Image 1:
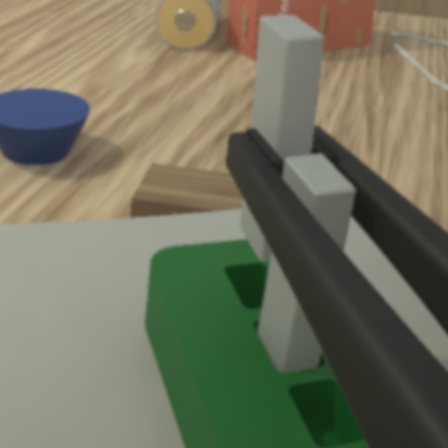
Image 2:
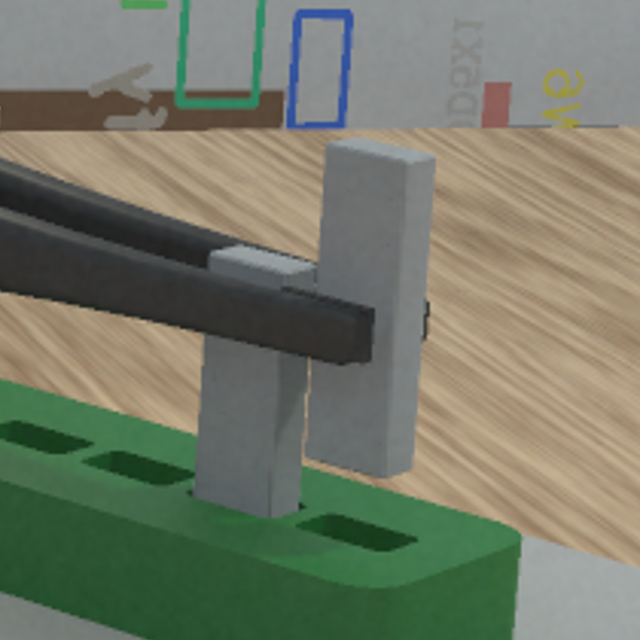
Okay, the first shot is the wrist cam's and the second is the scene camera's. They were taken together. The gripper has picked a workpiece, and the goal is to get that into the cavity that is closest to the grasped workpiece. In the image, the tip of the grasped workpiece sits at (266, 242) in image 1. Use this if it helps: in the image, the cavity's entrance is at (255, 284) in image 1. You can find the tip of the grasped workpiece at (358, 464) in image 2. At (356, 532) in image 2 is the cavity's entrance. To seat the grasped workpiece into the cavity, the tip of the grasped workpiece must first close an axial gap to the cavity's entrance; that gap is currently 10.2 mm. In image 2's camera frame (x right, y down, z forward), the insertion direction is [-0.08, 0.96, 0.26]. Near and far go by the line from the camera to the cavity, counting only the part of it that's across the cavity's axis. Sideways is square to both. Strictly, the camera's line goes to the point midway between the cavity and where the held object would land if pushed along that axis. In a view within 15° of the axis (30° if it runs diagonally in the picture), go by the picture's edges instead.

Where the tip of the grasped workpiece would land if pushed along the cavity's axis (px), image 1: (259, 284)
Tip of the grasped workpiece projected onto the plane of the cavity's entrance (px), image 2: (353, 534)
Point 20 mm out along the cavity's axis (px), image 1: (268, 200)

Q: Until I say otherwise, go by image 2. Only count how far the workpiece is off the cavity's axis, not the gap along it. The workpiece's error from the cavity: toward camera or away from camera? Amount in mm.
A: Toward camera, 0.8 mm.

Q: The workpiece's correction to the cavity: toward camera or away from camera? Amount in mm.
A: Away from camera, 0.8 mm.

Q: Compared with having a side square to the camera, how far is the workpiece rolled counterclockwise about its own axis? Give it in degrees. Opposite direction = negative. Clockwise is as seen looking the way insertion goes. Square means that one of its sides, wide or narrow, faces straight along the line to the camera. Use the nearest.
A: -35.5
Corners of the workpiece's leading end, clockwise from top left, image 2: (306, 458), (334, 450), (410, 470), (382, 479)

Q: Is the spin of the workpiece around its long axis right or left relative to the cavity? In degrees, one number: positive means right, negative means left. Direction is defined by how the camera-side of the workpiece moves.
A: 0.0
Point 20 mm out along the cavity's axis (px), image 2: (367, 396)
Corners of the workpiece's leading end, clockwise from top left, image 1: (240, 227), (270, 224), (293, 257), (261, 262)
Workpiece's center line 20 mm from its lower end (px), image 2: (368, 325)
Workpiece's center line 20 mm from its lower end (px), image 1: (278, 152)
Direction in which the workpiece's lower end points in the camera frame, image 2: [-0.08, 0.97, 0.25]
